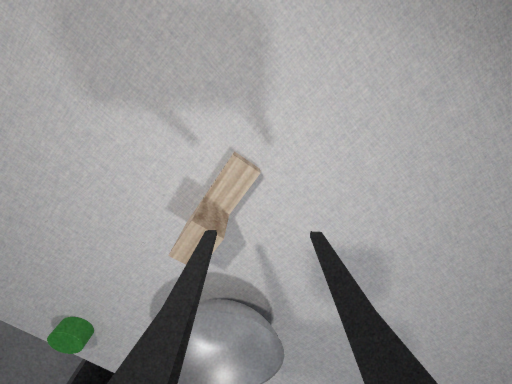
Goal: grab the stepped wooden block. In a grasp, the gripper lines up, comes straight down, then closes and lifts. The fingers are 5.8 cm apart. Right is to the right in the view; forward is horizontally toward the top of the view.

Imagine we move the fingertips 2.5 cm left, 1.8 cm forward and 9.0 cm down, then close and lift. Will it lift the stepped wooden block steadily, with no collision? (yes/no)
no

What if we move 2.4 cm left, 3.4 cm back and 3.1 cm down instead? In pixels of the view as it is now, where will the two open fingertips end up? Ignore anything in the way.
(197, 246) and (268, 246)

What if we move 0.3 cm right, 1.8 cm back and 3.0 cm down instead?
(229, 229) and (302, 230)

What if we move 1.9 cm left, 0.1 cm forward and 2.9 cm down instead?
(197, 209) and (275, 210)

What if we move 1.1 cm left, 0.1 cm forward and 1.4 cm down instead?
(204, 219) and (289, 220)

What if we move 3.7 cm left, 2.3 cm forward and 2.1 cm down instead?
(164, 186) and (251, 187)

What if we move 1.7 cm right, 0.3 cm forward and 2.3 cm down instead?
(245, 210) and (327, 211)

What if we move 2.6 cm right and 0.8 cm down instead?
(258, 225) and (346, 226)

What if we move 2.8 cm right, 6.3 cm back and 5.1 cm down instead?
(259, 257) and (320, 257)
